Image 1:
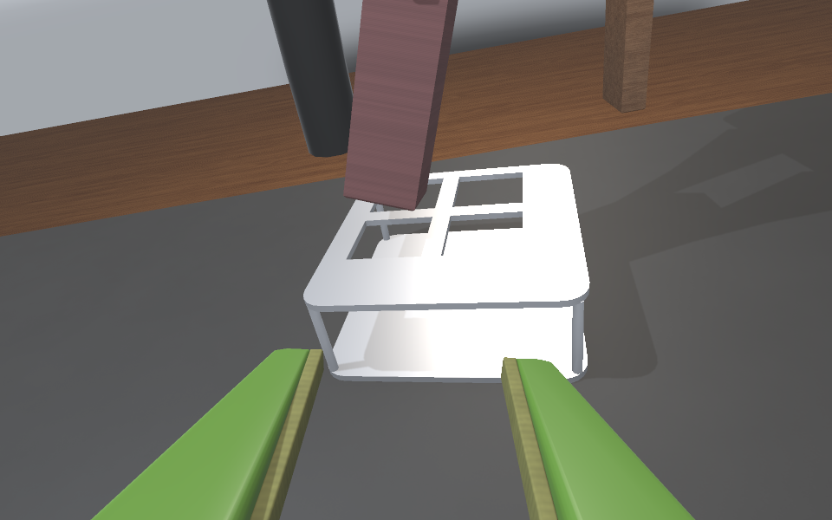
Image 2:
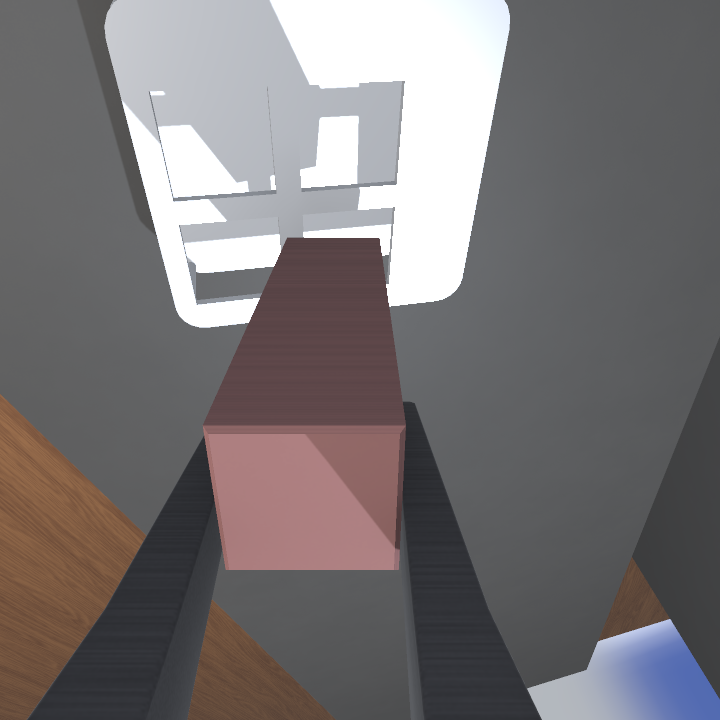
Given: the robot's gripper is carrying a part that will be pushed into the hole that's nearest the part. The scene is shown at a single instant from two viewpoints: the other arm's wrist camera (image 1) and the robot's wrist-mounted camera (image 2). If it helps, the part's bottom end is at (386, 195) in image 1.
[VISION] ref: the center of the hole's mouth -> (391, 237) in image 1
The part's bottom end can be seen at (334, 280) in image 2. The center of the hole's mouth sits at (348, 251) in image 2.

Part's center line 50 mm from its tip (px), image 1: (399, 104)
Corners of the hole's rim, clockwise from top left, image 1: (365, 220), (432, 216), (421, 256), (346, 259)
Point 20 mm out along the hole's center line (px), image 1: (384, 206)
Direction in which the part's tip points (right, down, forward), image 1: [-0.15, 0.91, 0.39]
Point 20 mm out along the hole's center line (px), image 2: (358, 275)
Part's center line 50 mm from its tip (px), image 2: (329, 326)
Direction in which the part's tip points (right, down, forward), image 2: [0.00, -0.46, 0.89]
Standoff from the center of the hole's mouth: 21 mm
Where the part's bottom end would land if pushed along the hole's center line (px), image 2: (326, 255)
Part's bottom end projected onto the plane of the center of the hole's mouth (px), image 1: (393, 227)

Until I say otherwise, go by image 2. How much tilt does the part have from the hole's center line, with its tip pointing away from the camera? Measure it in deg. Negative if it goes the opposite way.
19

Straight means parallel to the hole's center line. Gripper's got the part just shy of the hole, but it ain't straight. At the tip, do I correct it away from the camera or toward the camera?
Toward

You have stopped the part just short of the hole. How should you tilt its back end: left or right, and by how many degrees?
Right, 7°

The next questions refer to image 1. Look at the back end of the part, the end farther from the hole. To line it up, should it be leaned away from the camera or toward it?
Toward it

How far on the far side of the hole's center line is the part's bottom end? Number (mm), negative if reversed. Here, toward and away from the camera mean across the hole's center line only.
11
